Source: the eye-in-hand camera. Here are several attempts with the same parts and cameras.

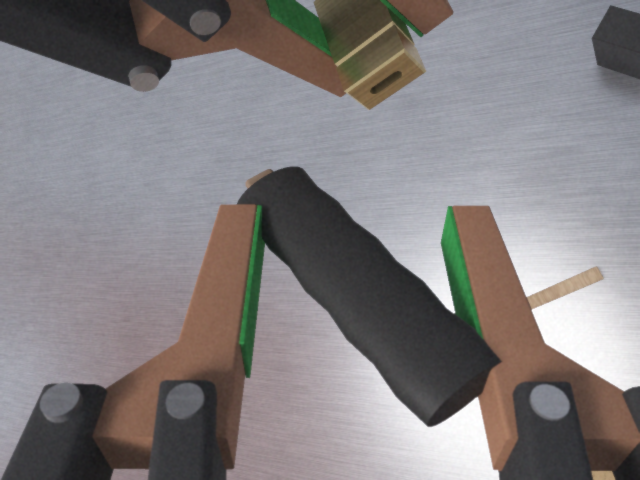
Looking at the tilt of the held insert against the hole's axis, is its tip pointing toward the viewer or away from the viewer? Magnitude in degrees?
away, 13.3°
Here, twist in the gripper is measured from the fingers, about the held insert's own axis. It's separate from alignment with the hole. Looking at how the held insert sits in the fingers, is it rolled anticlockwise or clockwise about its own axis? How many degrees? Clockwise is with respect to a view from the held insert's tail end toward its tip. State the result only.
anticlockwise, 8.8°
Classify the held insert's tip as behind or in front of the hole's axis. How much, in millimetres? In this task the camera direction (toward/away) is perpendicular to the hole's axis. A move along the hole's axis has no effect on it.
behind, 11.9 mm
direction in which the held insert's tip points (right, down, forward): [-0.56, -0.57, 0.60]

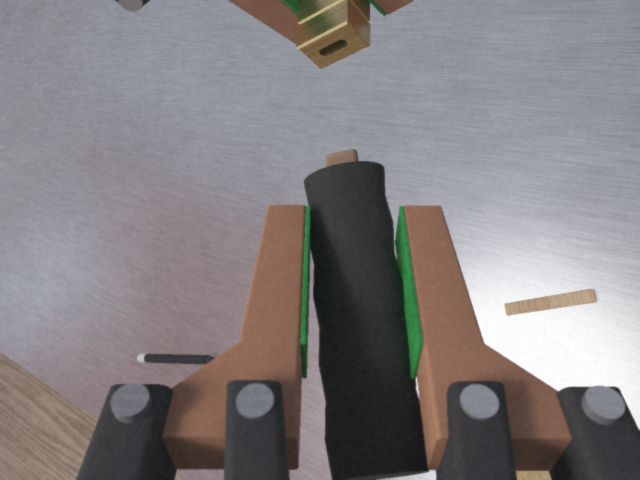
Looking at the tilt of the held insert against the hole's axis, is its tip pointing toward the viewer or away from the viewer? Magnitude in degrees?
away, 4.2°
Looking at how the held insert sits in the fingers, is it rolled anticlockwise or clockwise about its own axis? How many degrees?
anticlockwise, 13.2°
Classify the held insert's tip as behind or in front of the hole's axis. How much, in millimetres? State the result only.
behind, 2.7 mm
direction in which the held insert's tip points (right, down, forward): [-0.09, -0.88, 0.47]

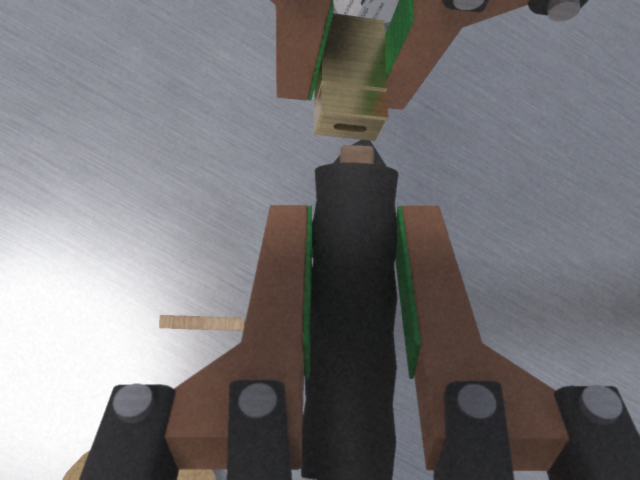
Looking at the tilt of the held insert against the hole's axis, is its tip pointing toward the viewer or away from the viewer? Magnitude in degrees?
toward, 3.8°
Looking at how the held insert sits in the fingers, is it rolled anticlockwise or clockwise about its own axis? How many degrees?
anticlockwise, 0.1°
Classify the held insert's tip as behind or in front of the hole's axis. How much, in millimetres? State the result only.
in front, 0.7 mm
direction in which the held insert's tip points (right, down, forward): [0.05, -0.95, 0.30]

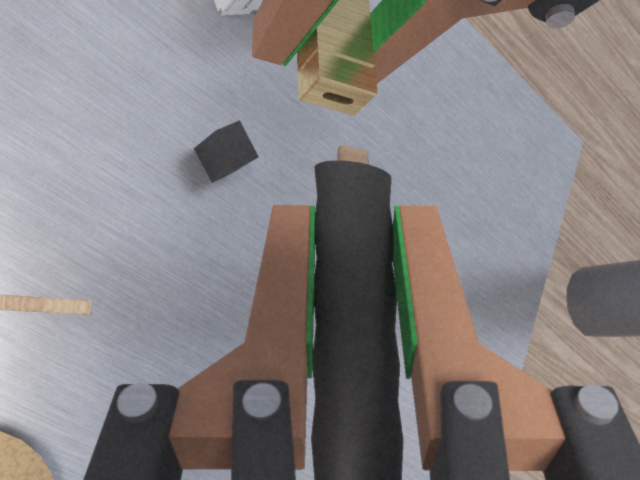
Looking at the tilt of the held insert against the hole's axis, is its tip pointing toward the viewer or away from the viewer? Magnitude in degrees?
away, 1.6°
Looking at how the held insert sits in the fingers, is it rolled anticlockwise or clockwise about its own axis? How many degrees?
clockwise, 23.5°
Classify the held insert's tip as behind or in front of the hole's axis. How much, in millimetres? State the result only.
behind, 2.8 mm
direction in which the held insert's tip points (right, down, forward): [0.00, -0.93, 0.38]

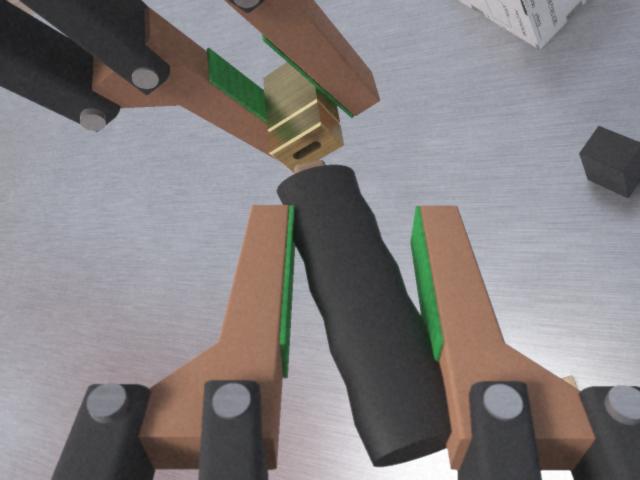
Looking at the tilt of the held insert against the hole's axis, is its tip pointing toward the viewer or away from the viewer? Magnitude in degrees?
away, 3.7°
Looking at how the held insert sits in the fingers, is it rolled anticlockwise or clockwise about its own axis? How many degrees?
anticlockwise, 1.7°
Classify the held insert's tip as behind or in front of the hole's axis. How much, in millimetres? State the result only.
behind, 0.1 mm
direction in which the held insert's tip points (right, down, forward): [-0.28, -0.74, 0.61]

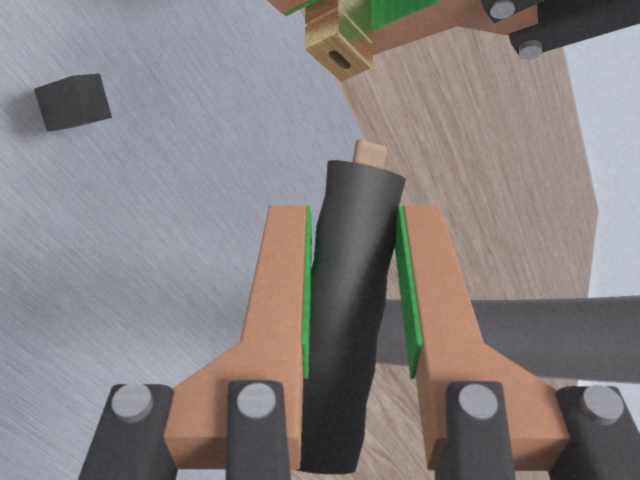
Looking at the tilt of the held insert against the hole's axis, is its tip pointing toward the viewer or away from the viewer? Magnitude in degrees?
toward, 15.8°
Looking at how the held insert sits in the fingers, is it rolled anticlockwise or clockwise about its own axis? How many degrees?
clockwise, 21.9°
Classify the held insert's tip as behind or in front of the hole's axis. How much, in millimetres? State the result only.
in front, 4.2 mm
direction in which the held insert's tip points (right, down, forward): [0.17, -0.98, 0.10]

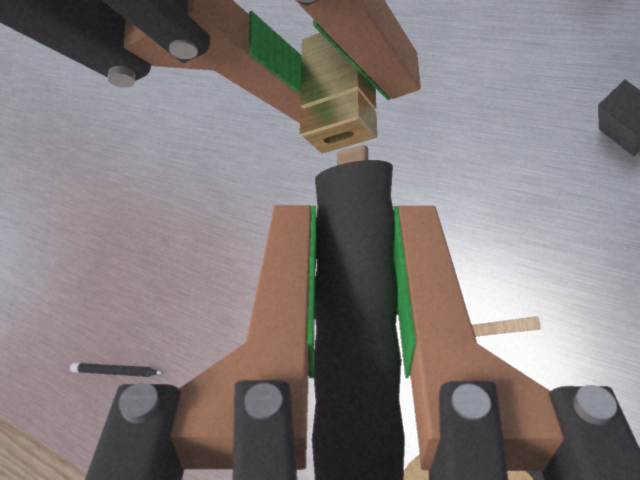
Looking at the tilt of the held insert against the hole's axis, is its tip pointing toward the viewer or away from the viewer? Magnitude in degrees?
0.0°
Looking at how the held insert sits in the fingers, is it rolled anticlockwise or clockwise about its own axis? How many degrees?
anticlockwise, 27.2°
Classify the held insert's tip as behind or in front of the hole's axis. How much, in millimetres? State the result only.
in front, 1.4 mm
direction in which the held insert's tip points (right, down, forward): [0.00, -0.93, 0.38]

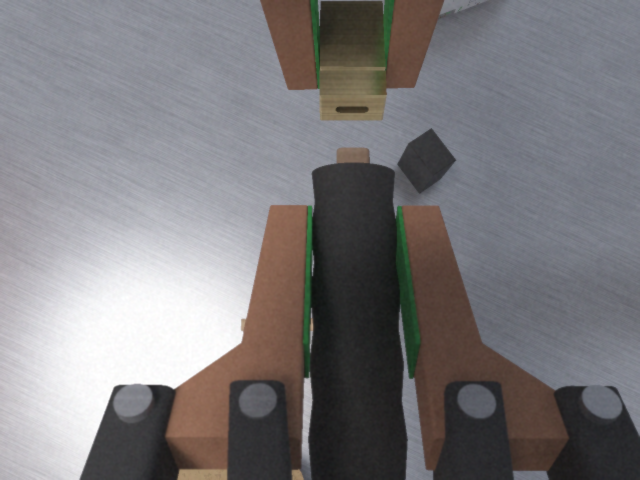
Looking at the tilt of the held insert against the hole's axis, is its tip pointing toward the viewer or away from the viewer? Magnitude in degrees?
0.0°
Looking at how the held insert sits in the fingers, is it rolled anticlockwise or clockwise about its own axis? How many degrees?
0.0°
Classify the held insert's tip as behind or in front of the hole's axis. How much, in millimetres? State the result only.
0.0 mm
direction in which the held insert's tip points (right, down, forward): [0.00, -0.93, 0.38]
